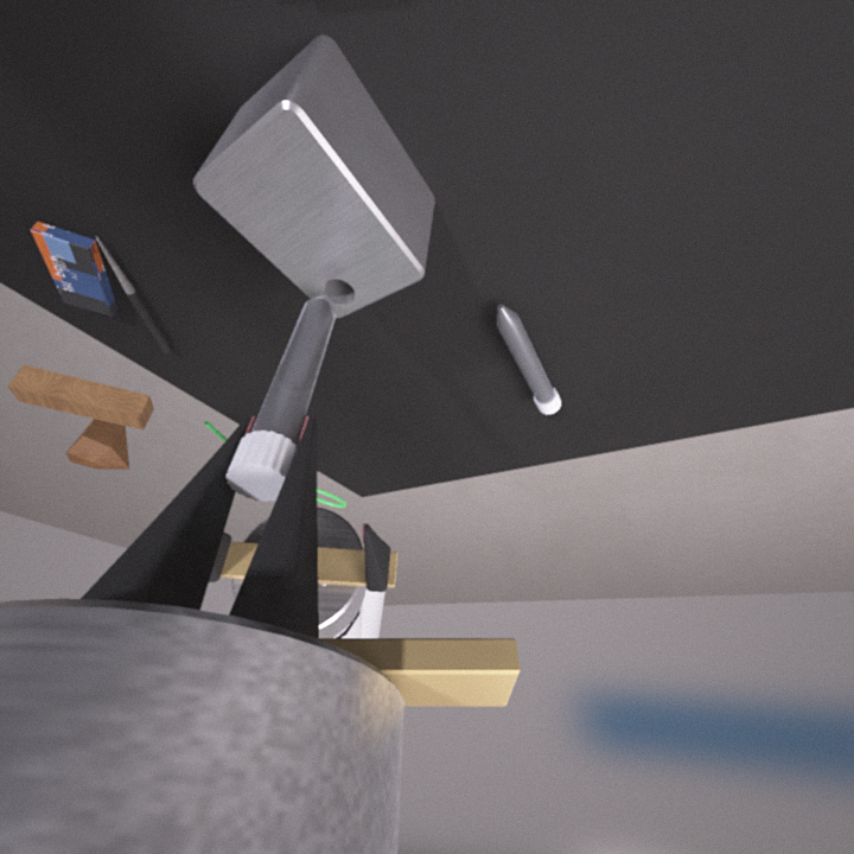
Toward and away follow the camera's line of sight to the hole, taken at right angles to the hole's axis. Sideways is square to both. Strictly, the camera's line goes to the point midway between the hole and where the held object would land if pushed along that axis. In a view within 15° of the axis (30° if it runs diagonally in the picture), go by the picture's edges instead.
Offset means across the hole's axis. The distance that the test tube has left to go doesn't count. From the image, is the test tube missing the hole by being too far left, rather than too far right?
Yes

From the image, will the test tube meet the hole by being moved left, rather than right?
No

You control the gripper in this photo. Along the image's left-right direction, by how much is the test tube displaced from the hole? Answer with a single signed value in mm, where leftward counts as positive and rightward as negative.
+5 mm

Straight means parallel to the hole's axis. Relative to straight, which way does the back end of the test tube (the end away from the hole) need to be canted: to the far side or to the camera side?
Far side

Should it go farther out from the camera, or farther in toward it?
Farther in toward the camera, 4 mm.

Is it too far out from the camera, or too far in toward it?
Too far out from the camera, 4 mm.

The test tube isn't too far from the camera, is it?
Yes, it is.
